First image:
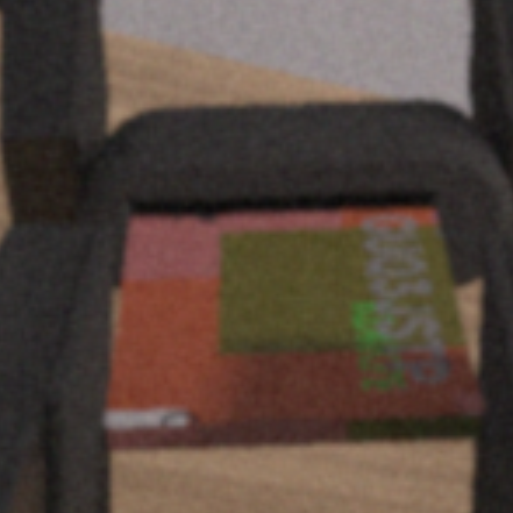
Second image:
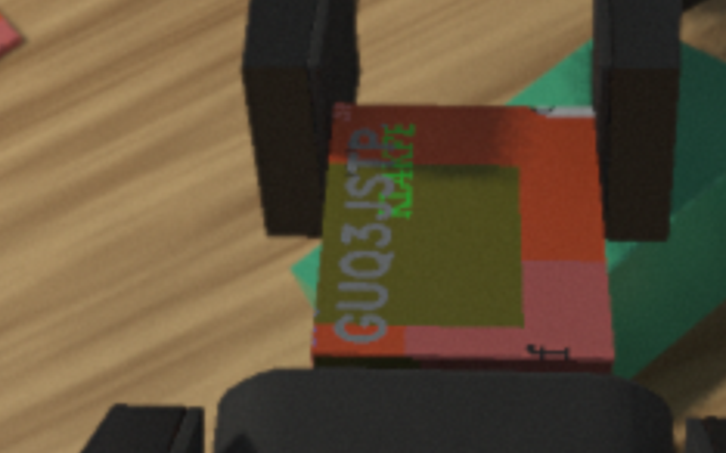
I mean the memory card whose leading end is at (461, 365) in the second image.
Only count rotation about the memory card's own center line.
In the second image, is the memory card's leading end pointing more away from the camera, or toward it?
toward

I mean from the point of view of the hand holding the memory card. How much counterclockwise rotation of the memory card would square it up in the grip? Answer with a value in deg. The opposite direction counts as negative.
-2.7

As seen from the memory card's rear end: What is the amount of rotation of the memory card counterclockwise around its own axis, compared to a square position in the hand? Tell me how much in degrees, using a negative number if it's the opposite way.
2.7
